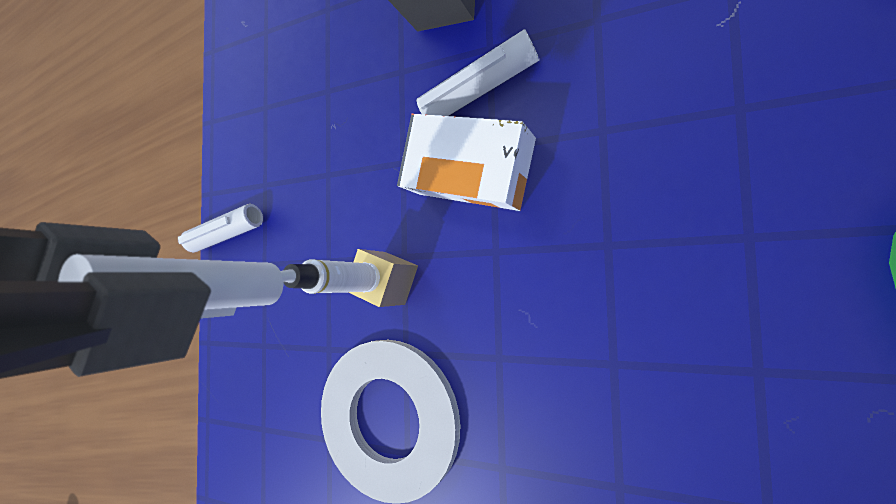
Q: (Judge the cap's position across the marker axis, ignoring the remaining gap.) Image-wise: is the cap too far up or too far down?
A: Too far down
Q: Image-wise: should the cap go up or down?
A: Up
